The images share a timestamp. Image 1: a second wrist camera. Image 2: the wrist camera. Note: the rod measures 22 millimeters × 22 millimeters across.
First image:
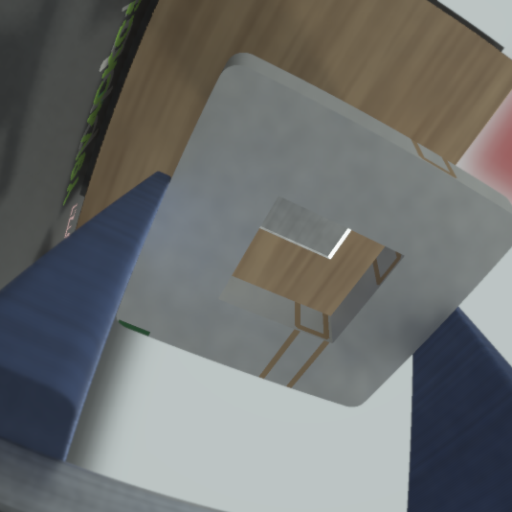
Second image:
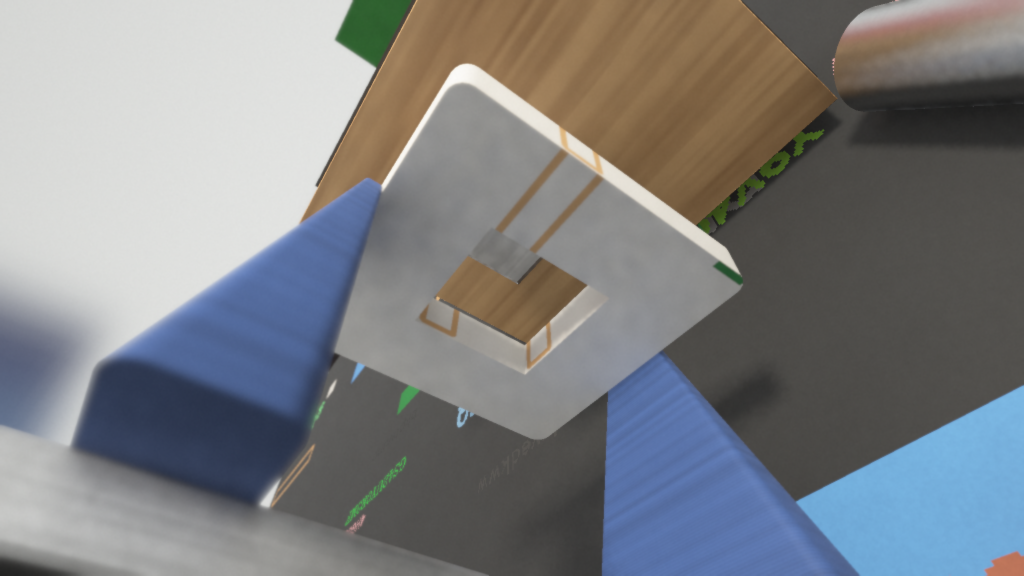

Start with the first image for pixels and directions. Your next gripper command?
Shift the gripped collar 1.1 mm right. Then slide it straight on.
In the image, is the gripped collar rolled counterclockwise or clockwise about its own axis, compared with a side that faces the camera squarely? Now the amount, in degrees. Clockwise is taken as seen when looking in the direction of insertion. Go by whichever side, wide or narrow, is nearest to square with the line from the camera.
clockwise, 30.2°
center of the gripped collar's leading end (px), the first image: (308, 251)
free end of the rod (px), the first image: (312, 207)
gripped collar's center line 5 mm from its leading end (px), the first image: (308, 267)
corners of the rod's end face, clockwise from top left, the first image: (294, 152), (373, 192), (328, 256), (252, 222)
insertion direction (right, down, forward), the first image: [-0.01, -0.60, 0.80]
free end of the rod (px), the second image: (506, 232)
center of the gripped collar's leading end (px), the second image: (510, 281)
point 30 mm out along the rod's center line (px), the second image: (502, 332)
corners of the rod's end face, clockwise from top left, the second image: (494, 173), (571, 223), (517, 281), (444, 240)
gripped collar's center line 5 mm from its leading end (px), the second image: (510, 298)
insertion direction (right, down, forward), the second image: [0.02, -0.63, 0.77]
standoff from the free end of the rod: 16.3 mm
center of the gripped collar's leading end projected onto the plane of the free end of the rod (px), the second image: (512, 232)
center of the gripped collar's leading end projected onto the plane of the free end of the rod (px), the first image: (306, 207)
